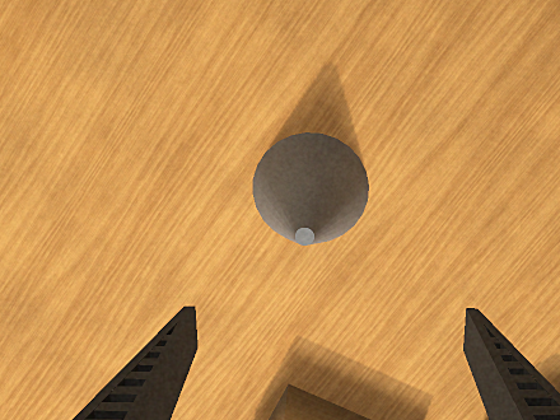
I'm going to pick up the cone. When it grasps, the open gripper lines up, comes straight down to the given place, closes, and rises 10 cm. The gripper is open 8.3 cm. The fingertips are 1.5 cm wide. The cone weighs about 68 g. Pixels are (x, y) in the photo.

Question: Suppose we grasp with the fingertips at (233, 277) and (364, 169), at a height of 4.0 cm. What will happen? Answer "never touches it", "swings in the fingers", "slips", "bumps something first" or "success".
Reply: success
